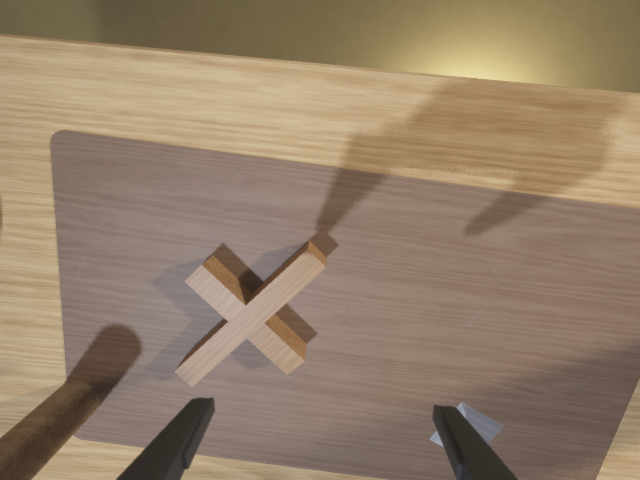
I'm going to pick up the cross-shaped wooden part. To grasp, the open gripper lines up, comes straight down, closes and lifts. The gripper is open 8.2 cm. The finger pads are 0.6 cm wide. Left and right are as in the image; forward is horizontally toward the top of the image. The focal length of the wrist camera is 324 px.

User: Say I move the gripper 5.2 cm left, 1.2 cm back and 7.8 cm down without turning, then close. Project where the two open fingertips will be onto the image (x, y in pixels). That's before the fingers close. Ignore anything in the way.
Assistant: [176, 327] and [307, 331]

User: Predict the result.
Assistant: The fingers miss it, and close on air.

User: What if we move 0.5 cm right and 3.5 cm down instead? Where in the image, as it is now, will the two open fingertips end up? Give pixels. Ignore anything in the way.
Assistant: [250, 351] and [421, 356]

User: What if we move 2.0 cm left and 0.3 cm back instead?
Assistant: [164, 409] and [379, 416]

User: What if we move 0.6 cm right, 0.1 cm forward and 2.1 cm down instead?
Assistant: [243, 367] and [431, 373]

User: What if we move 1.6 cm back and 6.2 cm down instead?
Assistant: [253, 349] and [396, 353]
